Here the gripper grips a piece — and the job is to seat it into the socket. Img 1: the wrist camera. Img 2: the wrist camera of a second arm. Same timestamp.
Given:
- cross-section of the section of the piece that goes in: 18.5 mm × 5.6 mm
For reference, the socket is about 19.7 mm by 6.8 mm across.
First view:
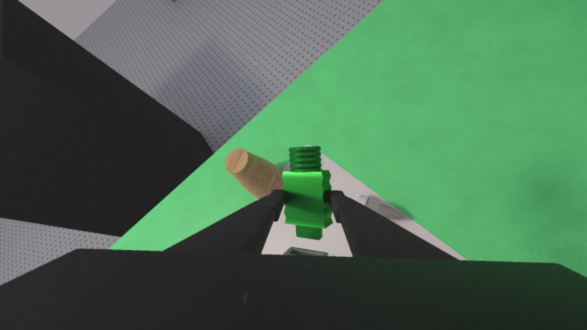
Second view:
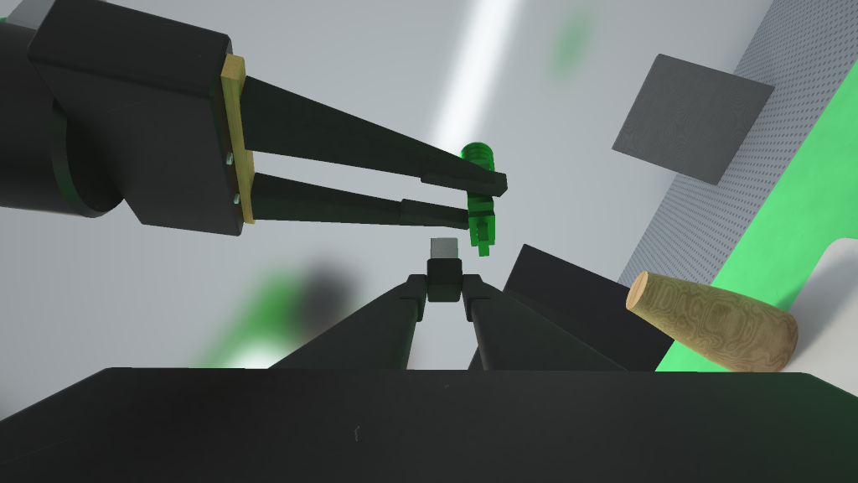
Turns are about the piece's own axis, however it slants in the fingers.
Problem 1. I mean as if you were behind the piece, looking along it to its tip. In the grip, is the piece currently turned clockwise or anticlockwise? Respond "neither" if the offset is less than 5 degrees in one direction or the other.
clockwise
